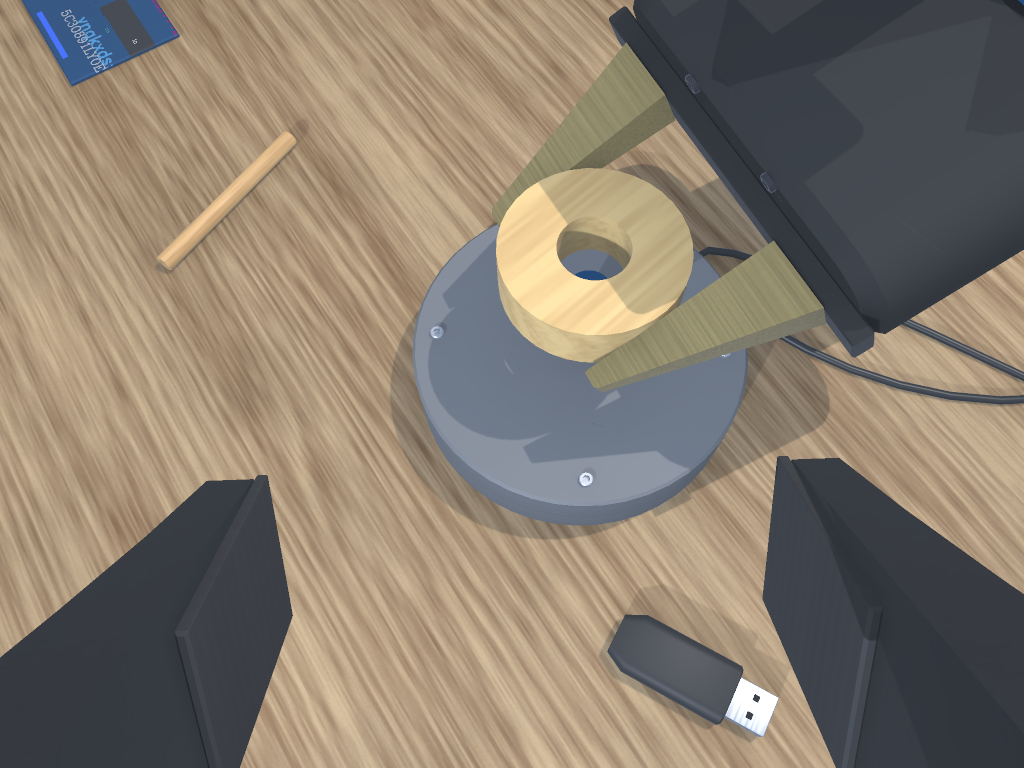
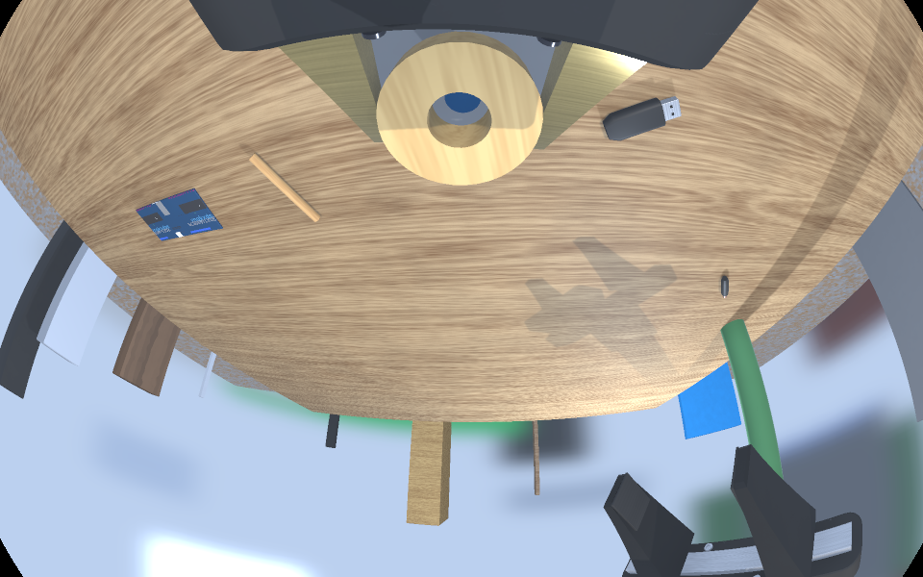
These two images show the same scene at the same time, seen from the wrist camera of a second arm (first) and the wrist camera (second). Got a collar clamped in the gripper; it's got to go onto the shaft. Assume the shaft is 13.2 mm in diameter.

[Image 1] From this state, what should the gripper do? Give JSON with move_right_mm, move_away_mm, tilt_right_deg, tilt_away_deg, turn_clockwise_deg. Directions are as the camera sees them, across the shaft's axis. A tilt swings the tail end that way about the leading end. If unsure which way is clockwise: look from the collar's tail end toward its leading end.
{"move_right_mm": 0.1, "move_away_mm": -0.7, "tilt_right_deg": 0, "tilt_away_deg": 0, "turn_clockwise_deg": 0}
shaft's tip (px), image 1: [589, 290]
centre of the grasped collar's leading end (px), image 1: [590, 279]
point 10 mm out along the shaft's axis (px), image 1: [591, 271]
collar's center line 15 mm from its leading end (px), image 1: [594, 250]
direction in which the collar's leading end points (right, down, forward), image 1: [0.02, 0.41, 0.91]
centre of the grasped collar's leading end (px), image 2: [460, 101]
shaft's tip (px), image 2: [462, 97]
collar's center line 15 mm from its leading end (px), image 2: [459, 119]
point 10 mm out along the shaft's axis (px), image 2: [462, 108]
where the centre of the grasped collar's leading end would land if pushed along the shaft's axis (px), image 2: [461, 96]
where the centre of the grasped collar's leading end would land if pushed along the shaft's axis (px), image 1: [589, 287]
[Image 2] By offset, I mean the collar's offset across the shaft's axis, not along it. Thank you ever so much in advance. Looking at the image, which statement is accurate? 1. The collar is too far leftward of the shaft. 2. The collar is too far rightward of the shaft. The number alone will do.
1
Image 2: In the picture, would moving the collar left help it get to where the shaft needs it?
No
